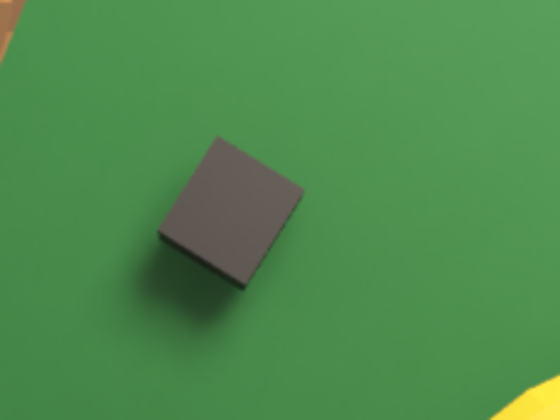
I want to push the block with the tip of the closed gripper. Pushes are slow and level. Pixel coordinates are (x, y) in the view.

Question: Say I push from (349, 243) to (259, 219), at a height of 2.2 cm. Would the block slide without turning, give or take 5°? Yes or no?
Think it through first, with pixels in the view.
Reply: In the view, it goes mostly left.
The center of mass is at (230, 214).
The push's line passes through the center of mass.
Pushing left, through the center of mass, slides it with almost no turn.
Answer: Yes
